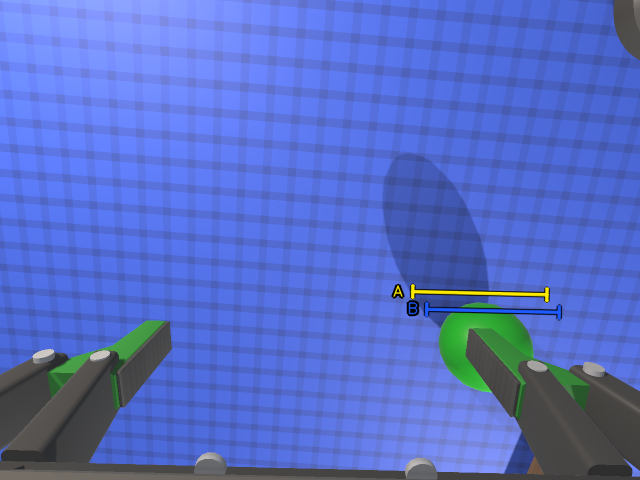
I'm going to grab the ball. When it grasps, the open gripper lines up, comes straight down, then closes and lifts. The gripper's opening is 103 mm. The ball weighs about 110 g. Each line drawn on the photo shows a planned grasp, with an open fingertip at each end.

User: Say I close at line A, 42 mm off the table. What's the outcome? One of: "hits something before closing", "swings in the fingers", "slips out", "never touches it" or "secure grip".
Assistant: never touches it
